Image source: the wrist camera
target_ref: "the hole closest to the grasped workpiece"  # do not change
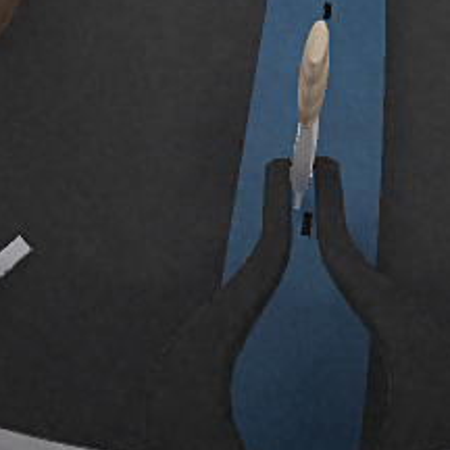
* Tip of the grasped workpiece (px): (298, 199)
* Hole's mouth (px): (306, 224)
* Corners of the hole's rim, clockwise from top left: (303, 212), (312, 213), (310, 236), (301, 235)
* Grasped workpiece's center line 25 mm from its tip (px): (302, 166)
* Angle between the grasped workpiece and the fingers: 61°
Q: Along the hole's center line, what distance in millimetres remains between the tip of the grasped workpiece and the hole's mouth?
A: Unclear when looking along the axis: roughly 0 to 11 mm. A look from the side would settle it.
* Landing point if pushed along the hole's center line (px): (298, 201)
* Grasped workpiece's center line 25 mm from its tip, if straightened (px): (299, 168)
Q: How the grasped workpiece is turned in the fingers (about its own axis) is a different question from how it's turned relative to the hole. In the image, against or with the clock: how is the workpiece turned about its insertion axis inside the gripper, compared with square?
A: with the clock
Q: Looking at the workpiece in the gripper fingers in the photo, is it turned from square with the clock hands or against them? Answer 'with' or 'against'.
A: with
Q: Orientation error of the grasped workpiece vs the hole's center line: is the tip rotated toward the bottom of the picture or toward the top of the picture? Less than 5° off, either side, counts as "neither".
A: neither
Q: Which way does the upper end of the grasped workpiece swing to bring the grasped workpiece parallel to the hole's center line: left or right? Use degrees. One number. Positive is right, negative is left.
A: -1
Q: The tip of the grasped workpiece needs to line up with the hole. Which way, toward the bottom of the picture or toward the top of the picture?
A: Down
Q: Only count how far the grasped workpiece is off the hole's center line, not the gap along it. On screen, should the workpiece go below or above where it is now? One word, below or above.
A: below
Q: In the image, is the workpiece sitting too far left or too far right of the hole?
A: Left
